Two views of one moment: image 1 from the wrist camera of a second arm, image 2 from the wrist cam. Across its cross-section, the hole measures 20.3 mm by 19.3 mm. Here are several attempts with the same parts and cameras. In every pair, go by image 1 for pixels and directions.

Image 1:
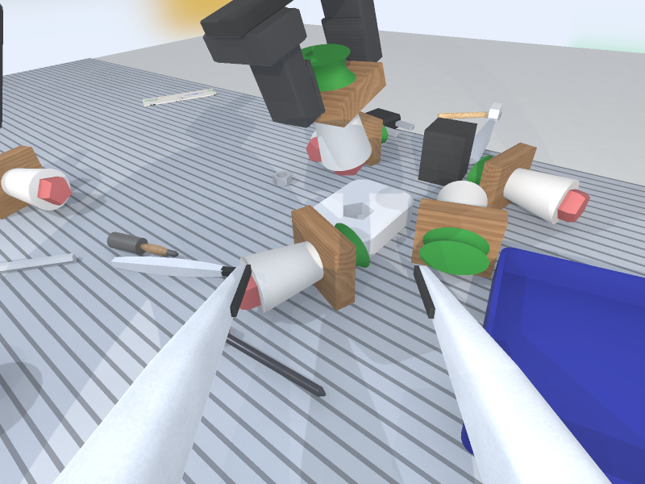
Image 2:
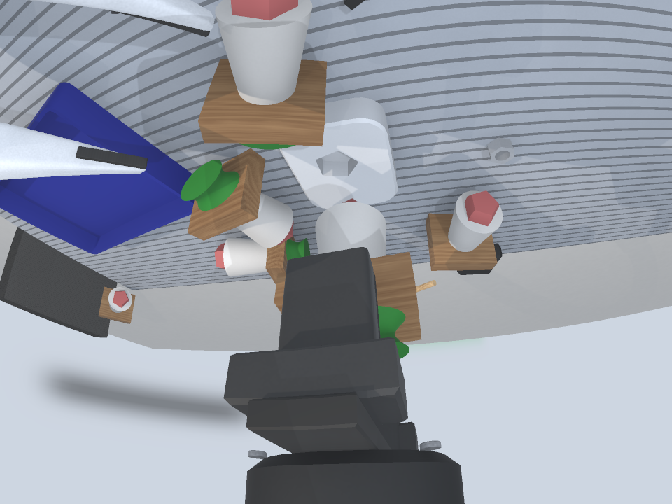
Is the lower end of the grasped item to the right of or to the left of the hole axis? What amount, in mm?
left, 5.0 mm

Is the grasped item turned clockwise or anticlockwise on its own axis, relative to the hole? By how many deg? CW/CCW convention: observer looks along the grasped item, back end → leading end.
0 degrees

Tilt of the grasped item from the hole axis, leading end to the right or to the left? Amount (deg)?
right, 13 degrees

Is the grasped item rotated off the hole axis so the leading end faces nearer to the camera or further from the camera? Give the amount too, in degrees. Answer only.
further, 11 degrees

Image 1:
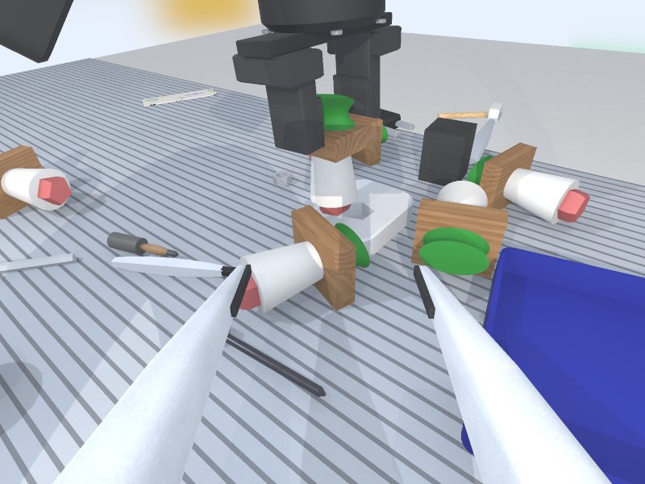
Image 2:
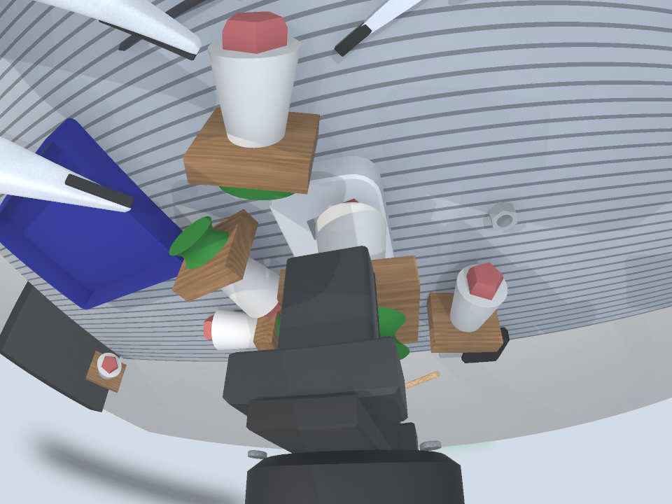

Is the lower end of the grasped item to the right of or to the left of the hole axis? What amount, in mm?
left, 14.0 mm

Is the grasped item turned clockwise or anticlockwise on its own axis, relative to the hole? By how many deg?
clockwise, 5 degrees

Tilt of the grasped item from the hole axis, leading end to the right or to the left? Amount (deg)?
right, 3 degrees

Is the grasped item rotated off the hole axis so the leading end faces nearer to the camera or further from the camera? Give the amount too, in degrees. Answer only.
nearer, 2 degrees
